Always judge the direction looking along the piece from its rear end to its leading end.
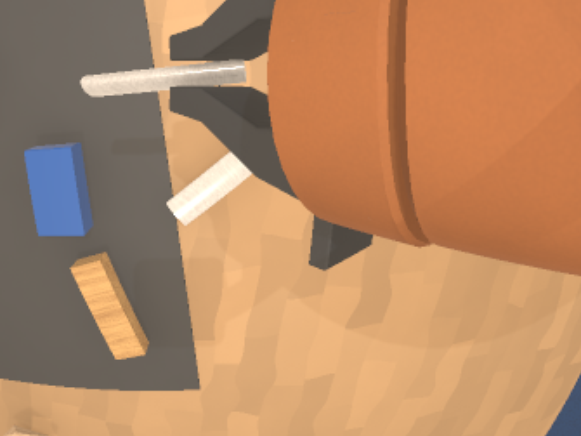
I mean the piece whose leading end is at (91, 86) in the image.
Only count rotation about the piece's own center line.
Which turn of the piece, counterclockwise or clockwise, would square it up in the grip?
counterclockwise

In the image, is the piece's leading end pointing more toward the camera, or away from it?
away
